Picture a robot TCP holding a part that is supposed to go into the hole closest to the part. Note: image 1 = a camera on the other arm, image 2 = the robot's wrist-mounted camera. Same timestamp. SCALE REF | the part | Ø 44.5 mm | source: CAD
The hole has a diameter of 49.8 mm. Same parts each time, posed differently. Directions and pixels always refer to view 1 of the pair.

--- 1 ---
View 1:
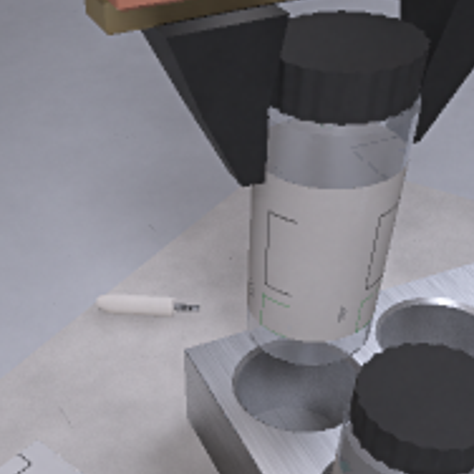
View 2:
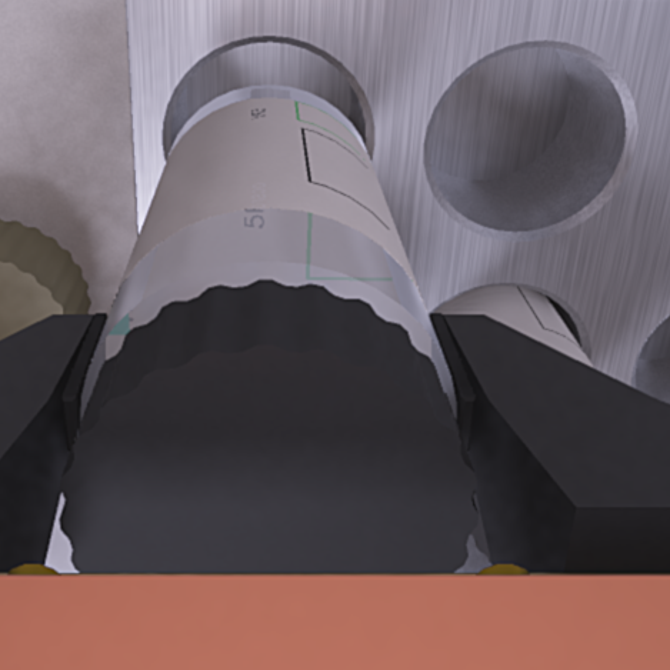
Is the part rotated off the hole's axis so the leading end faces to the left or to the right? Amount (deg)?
0°
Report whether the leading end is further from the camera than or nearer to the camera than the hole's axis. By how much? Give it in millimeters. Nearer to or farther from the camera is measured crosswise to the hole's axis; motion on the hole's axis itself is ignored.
0 mm
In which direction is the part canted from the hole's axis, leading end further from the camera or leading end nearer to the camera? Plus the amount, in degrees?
0°

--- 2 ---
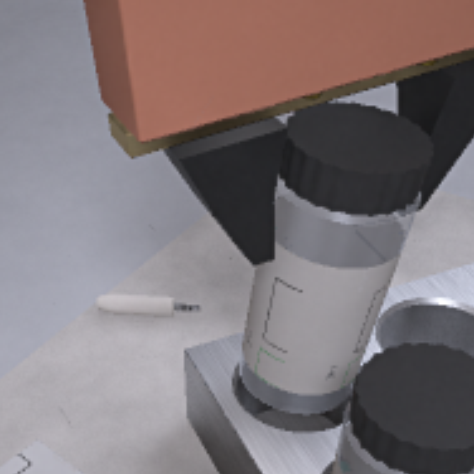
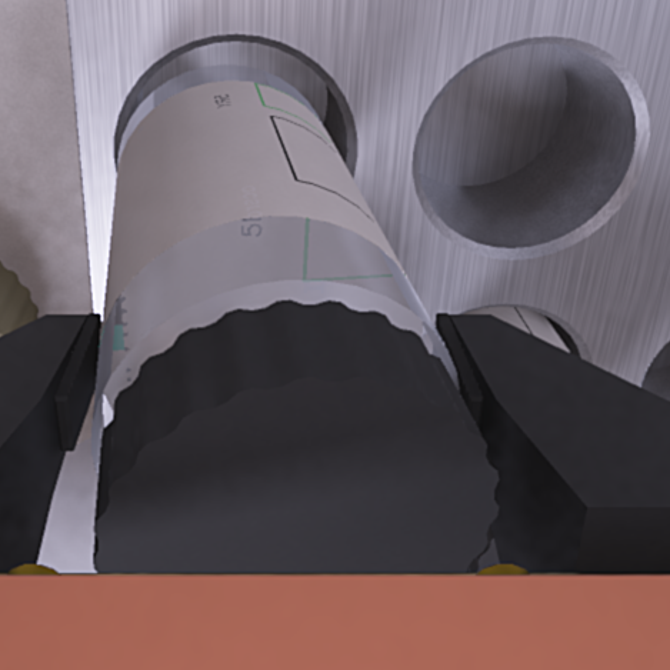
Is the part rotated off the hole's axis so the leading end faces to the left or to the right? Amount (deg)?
6° left
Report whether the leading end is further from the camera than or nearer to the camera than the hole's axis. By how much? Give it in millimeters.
1 mm nearer

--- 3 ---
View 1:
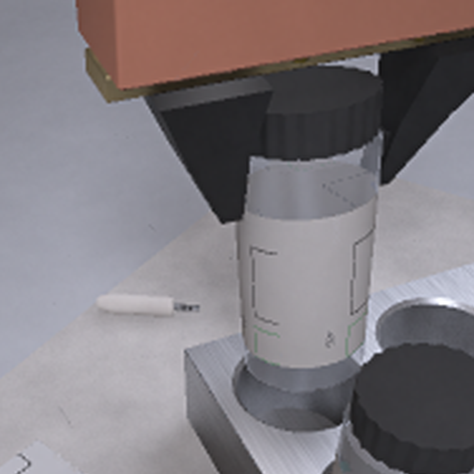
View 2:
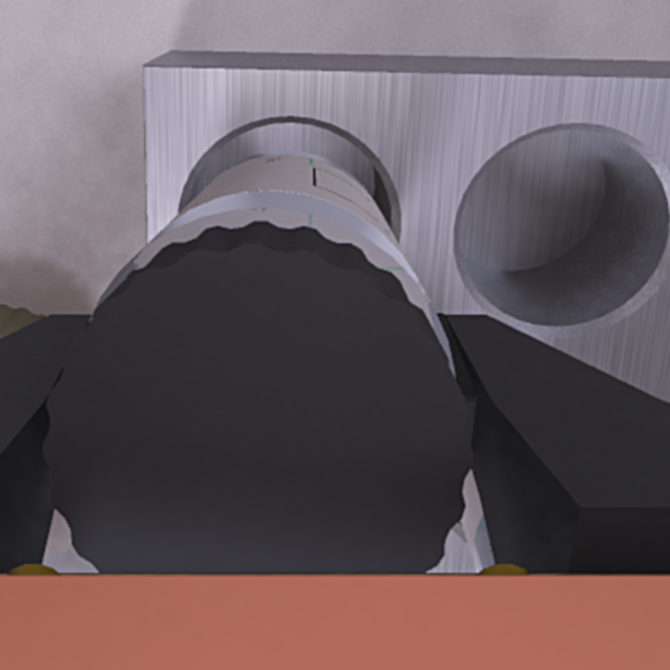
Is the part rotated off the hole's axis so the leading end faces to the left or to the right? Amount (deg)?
6° right
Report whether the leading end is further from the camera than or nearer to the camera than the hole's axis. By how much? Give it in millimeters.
1 mm nearer
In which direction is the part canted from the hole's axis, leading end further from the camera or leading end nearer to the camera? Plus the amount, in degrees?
5° nearer

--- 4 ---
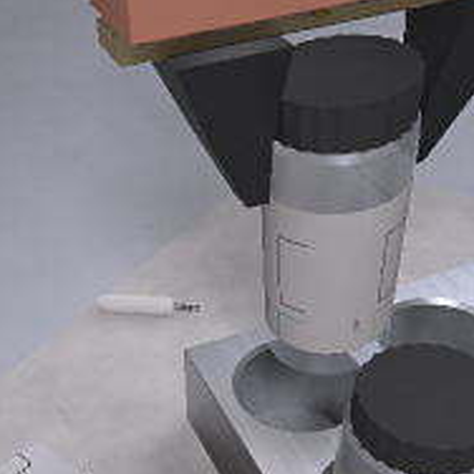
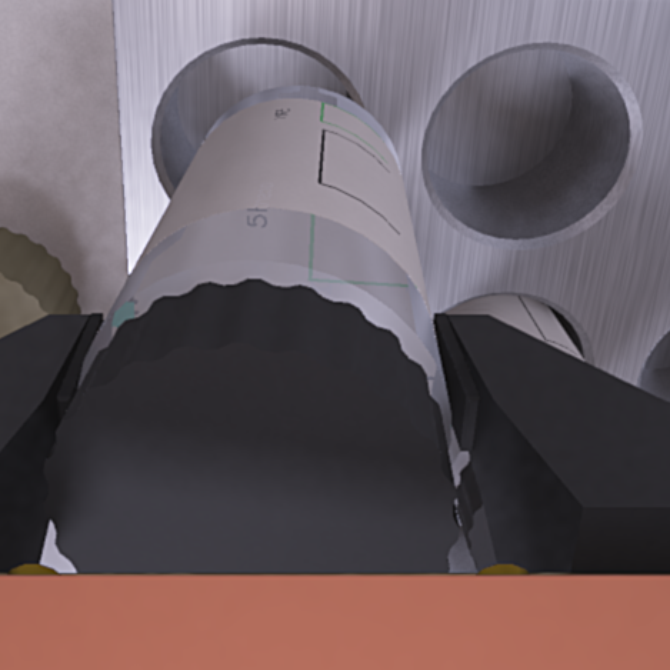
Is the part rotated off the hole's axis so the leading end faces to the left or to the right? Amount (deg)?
4° right
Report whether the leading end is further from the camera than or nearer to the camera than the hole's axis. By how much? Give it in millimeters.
4 mm further
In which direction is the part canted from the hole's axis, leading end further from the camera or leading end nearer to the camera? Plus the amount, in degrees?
3° further

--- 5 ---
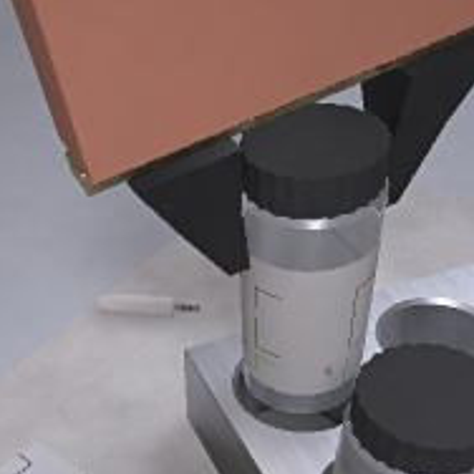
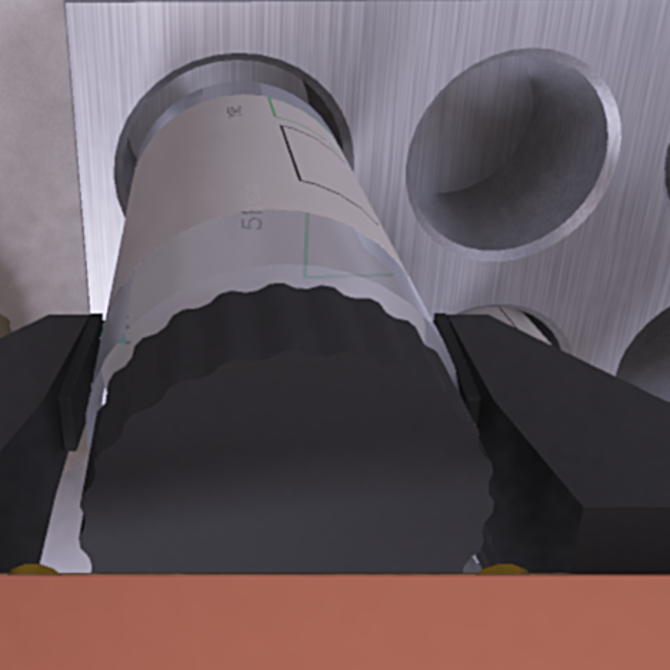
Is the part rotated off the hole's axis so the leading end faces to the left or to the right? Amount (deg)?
3° right
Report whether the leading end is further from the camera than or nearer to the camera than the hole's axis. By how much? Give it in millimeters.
0 mm
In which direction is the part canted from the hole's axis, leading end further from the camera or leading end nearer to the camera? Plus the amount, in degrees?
3° further
